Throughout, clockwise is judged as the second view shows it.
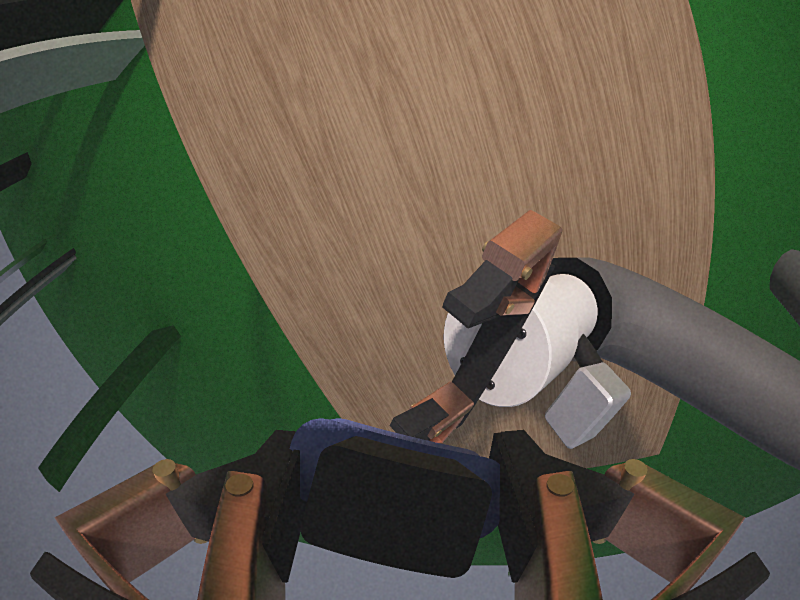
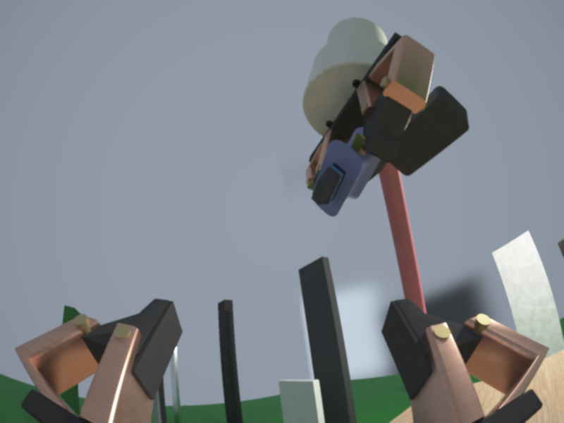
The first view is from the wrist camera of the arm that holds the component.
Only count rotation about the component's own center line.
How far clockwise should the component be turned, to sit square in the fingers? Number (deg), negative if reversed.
14
